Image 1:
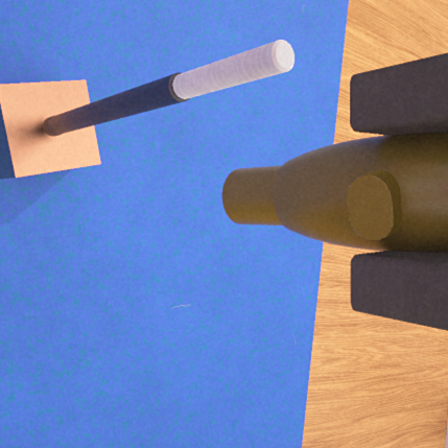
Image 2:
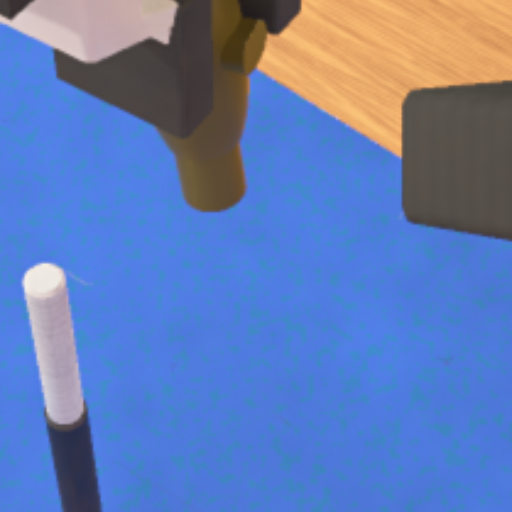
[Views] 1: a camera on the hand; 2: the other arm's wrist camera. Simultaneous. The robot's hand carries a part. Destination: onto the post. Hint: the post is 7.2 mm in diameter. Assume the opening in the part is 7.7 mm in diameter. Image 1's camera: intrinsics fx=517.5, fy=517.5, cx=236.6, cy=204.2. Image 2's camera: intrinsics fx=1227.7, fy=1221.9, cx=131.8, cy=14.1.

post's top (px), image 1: (285, 55)
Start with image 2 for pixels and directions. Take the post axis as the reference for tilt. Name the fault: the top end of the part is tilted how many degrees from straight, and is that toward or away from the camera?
4.6 degrees away from the camera
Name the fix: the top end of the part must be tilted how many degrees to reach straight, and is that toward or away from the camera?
4.6 degrees toward the camera
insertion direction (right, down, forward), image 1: [-0.63, -0.01, 0.78]
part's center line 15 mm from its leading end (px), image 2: (203, 129)
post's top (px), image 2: (44, 278)
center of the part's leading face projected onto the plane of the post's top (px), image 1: (237, 196)
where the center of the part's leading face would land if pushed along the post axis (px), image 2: (214, 192)
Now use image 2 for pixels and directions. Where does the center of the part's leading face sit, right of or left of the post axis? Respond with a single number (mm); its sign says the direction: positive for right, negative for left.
30.8
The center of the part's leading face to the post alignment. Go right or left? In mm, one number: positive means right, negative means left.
-30.8
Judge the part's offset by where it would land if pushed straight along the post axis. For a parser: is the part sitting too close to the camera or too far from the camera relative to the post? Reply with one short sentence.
It is too far from the camera.
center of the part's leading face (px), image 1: (240, 196)
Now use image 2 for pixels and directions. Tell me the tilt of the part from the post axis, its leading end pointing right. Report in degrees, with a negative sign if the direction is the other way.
6.7
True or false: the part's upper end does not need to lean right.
false
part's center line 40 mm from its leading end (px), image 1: (431, 192)
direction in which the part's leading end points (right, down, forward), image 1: [-0.73, 0.00, 0.68]
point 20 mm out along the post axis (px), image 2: (31, 203)
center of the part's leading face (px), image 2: (214, 189)
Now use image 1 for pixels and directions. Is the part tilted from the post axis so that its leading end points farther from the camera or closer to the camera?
closer
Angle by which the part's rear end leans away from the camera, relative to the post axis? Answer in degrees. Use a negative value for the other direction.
8.0
